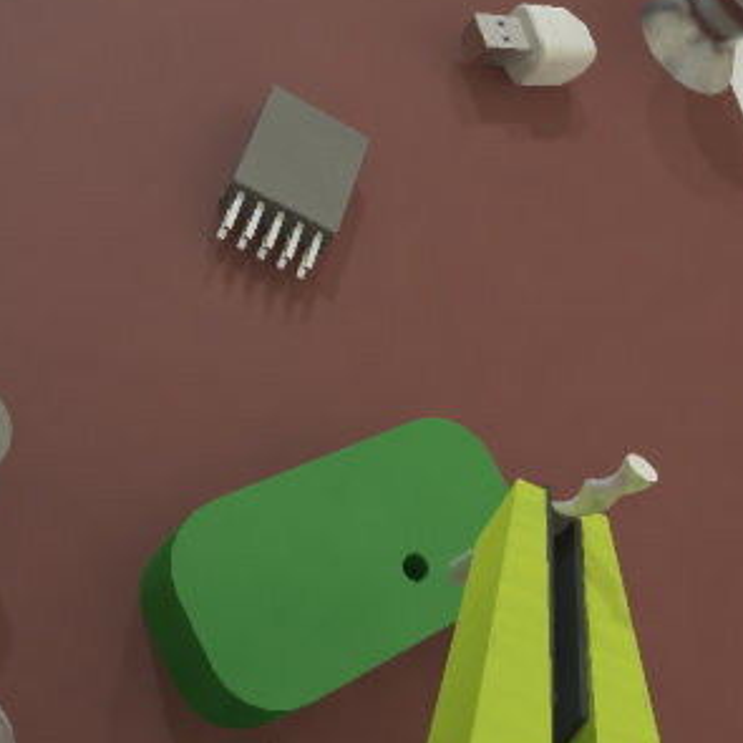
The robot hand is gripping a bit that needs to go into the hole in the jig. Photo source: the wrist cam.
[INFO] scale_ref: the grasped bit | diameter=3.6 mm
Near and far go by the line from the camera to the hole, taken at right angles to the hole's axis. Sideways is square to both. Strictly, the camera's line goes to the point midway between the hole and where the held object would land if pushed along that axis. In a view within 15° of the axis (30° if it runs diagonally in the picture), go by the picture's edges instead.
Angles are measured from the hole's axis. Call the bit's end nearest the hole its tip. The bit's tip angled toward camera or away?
away

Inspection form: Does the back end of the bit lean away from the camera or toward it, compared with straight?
The back end leans 11° toward the camera.

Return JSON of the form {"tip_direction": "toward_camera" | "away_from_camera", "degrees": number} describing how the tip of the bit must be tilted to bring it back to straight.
{"tip_direction": "toward_camera", "degrees": 11}

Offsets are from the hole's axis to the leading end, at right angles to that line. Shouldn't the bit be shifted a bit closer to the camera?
No

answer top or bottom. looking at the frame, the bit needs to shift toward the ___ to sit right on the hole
top

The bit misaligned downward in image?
Yes
